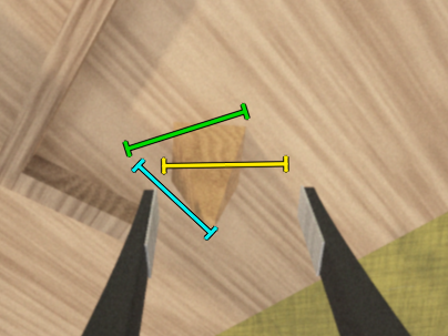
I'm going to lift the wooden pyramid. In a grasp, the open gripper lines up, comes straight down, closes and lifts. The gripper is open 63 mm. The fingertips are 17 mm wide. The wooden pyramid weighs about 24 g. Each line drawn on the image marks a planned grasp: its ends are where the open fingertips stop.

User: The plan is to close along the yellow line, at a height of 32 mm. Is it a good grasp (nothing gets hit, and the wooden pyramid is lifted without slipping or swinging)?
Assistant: Yes.
